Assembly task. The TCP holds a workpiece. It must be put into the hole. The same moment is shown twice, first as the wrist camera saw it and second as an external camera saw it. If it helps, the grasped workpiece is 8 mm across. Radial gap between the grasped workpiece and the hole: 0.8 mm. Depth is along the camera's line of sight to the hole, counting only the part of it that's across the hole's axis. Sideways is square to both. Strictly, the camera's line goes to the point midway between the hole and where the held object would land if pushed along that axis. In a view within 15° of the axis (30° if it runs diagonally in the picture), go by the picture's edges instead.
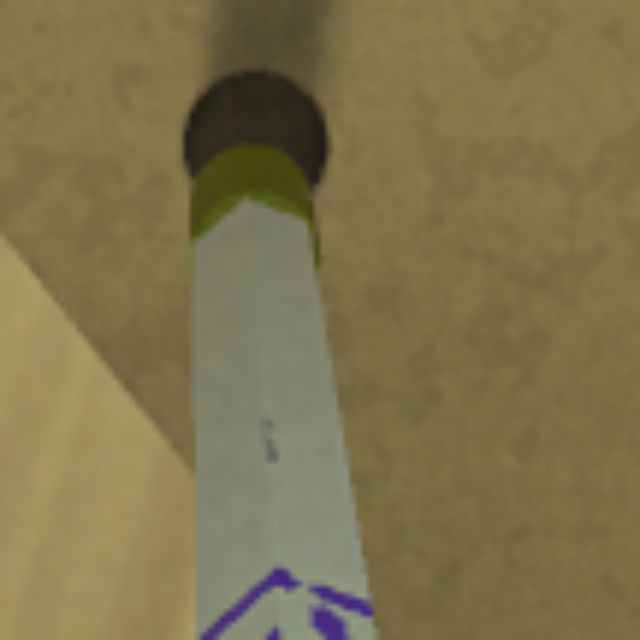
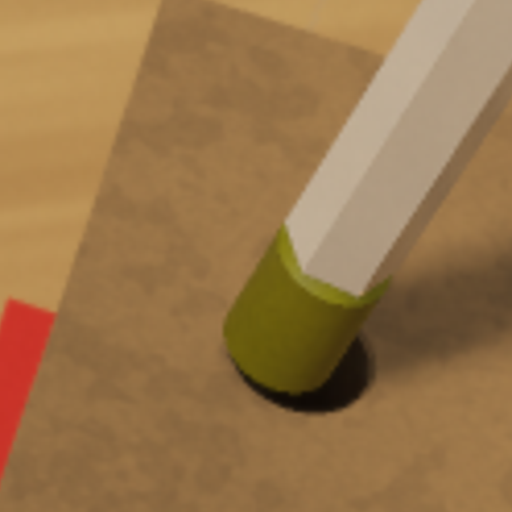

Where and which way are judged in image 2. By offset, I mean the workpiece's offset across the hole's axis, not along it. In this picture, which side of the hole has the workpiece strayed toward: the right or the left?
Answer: It has strayed toward the left.
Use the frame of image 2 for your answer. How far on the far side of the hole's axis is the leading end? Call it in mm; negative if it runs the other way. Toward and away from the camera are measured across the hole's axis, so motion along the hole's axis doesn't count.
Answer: -2.3
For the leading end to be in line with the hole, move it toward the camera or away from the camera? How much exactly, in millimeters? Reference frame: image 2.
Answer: away, 2.3 mm
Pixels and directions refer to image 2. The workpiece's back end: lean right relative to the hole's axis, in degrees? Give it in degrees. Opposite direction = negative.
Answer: 8
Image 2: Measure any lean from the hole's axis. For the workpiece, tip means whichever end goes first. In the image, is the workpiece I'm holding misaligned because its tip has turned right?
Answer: No
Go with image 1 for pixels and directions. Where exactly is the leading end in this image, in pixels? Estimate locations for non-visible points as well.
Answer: (250, 203)
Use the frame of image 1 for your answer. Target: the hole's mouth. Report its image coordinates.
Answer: (255, 147)
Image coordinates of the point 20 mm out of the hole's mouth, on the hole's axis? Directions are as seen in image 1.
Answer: (227, 283)
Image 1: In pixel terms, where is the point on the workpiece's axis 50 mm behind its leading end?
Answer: (283, 579)
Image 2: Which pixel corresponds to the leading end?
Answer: (273, 352)
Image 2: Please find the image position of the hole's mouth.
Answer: (302, 354)
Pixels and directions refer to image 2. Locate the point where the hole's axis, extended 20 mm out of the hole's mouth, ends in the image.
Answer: (376, 161)
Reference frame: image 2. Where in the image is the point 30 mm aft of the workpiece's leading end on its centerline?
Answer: (451, 74)
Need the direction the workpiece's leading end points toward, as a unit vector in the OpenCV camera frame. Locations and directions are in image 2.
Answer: [-0.24, 0.63, 0.74]
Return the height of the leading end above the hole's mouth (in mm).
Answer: 1.7 mm
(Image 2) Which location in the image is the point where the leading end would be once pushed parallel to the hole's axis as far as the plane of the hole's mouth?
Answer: (267, 368)
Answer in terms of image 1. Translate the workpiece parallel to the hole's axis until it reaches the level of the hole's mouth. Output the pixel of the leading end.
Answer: (252, 192)
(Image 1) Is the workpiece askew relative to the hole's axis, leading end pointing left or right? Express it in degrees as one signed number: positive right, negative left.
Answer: -5
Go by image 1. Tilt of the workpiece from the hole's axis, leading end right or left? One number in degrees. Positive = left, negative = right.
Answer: 5
